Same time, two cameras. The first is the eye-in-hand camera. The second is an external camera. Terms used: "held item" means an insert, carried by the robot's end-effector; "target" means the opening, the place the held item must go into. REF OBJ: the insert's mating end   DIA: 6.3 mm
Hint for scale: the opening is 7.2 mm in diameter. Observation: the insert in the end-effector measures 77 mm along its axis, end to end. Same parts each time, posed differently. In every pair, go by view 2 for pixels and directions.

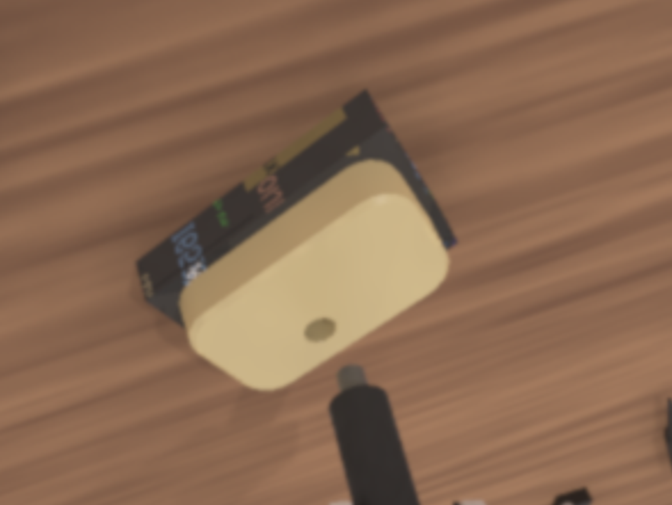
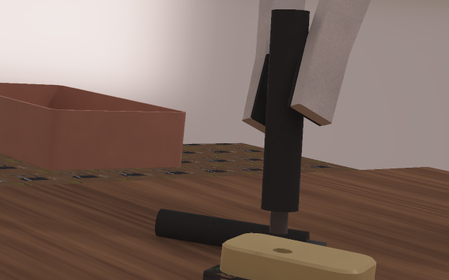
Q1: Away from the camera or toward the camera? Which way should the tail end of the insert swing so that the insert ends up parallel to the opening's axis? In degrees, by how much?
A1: Toward, 3°

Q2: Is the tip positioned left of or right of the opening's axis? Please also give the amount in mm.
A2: Left, 2.1 mm

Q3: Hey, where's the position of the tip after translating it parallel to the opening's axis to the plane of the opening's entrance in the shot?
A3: [275, 254]

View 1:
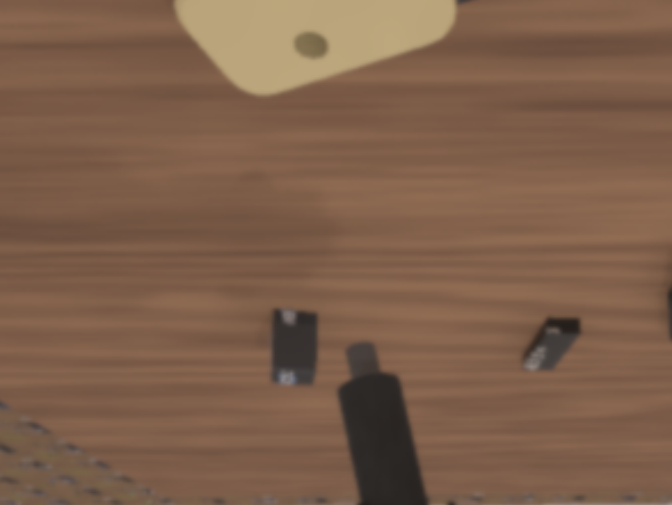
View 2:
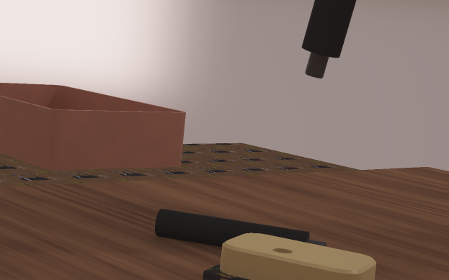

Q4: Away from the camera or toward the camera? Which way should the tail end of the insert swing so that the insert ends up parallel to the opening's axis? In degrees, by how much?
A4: Away, 8°

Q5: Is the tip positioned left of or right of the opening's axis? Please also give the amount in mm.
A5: Right, 3.7 mm

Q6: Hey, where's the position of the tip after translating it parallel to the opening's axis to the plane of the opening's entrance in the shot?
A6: [292, 259]

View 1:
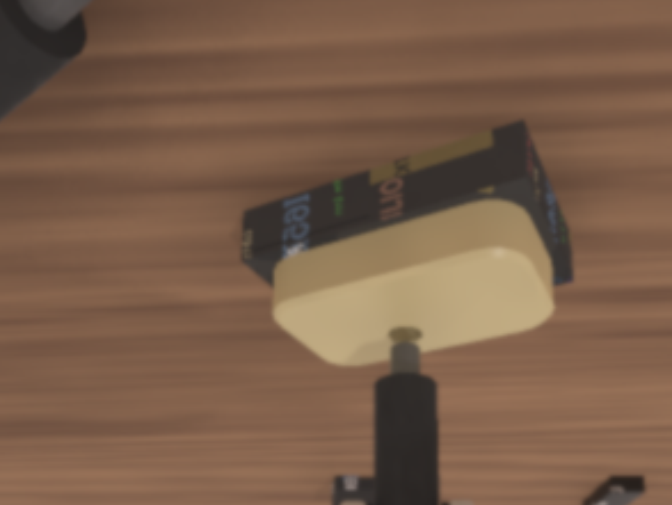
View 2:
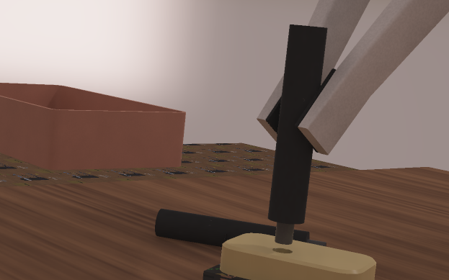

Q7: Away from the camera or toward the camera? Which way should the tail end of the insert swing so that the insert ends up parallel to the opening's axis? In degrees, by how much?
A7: 0°

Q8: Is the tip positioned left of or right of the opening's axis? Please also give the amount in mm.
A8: 0.0 mm

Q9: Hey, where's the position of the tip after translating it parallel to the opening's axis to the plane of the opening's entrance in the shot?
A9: [282, 250]

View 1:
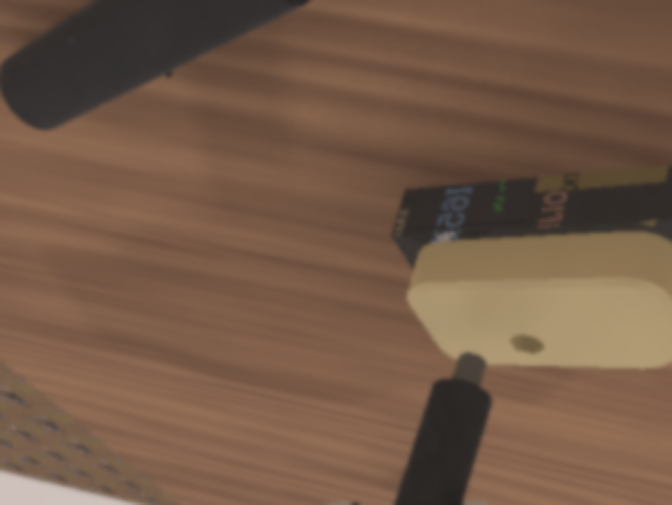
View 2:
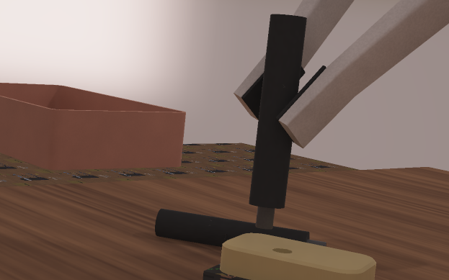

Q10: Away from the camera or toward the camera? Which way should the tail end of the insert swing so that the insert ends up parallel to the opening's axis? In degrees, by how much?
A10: Toward, 4°

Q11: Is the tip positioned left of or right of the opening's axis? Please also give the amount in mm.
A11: Left, 7.5 mm

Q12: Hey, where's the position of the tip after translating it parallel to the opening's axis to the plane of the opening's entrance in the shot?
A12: [262, 243]

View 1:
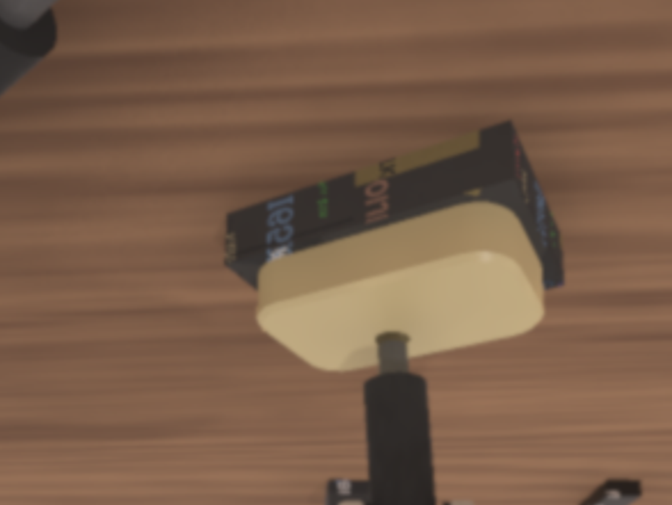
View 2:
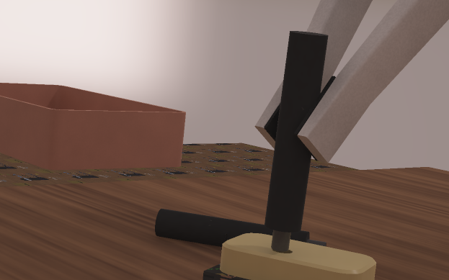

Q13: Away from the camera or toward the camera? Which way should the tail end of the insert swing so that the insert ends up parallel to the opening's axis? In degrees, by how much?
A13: Away, 4°

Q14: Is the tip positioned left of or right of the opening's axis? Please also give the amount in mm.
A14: Left, 1.0 mm

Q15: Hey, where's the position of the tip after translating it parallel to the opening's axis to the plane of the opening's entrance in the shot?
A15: [279, 250]

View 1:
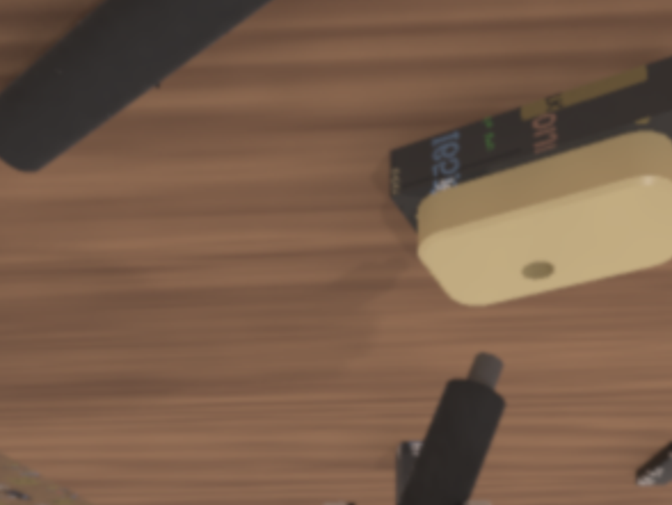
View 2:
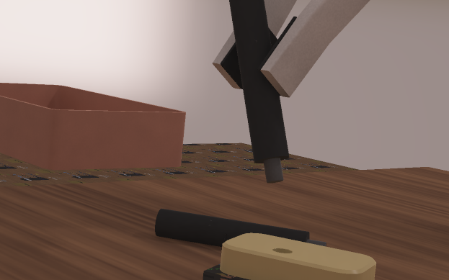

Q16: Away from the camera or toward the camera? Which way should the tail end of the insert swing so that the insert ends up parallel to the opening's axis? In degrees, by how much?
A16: Toward, 16°

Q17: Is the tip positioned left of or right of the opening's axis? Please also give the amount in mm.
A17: Left, 5.4 mm

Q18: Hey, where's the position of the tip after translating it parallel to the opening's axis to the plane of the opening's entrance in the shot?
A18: [268, 241]
